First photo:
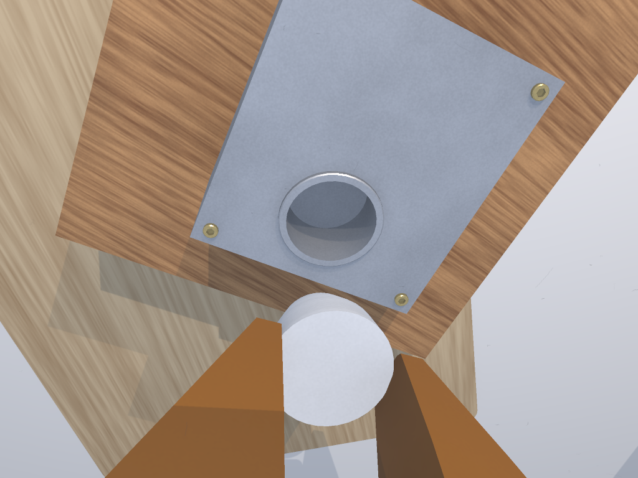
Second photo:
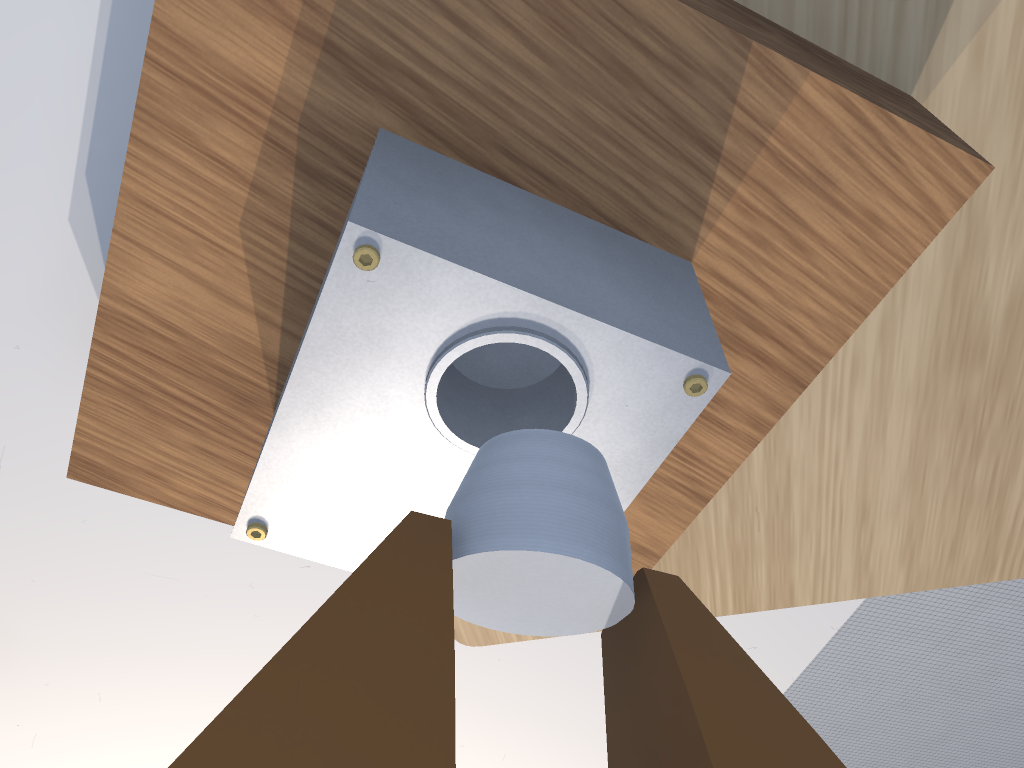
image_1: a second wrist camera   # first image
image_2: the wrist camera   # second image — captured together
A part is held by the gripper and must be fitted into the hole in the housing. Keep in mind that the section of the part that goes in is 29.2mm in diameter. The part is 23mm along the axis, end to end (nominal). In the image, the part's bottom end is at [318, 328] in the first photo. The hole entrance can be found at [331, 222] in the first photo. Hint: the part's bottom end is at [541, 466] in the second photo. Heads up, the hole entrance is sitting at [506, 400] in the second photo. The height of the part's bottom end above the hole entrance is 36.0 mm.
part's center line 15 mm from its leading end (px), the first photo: [326, 354]
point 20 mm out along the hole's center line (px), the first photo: [335, 255]
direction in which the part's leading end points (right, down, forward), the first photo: [-0.14, -0.26, 0.95]
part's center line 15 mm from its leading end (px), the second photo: [534, 547]
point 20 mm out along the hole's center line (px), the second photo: [506, 464]
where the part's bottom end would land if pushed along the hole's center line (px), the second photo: [535, 343]
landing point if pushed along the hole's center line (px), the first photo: [313, 260]
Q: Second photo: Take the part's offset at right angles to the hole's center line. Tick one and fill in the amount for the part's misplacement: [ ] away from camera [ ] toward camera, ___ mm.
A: Toward camera, 14.4 mm
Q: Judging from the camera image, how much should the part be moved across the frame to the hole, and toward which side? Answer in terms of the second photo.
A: 6.2 mm toward the left
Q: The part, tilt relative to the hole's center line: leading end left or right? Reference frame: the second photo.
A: right
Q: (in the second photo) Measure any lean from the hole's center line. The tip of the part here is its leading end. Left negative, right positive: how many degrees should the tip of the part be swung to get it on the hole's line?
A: -5.5°
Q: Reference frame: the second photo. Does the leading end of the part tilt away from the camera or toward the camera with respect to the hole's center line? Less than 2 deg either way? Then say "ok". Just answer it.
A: toward
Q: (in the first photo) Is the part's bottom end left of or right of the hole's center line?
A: left
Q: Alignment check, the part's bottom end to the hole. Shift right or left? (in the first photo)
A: right
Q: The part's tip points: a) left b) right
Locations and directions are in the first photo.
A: a
